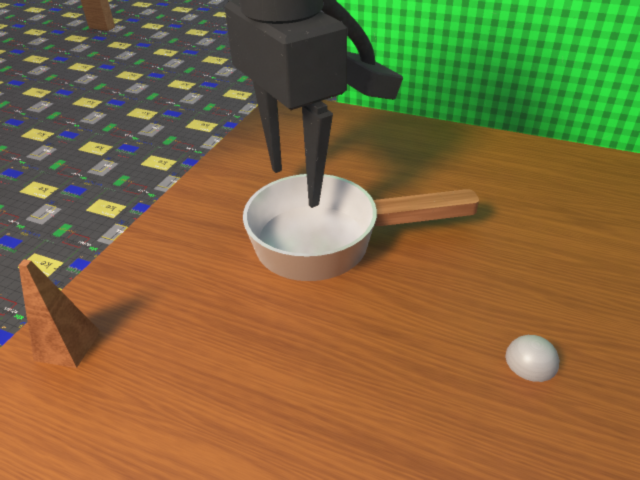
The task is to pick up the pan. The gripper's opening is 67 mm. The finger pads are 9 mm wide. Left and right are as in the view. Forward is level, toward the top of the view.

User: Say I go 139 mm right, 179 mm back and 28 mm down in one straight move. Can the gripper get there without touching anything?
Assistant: No.
